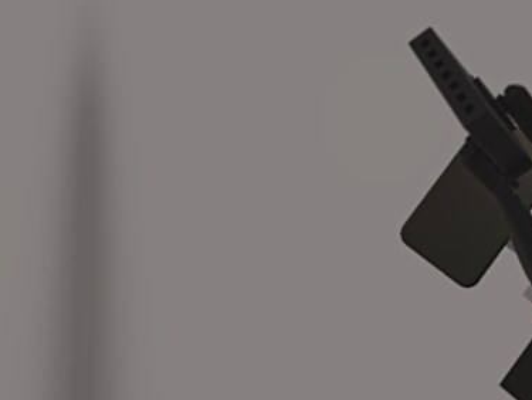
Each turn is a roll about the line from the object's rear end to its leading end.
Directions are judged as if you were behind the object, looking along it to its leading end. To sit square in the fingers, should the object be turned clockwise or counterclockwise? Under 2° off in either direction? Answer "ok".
clockwise
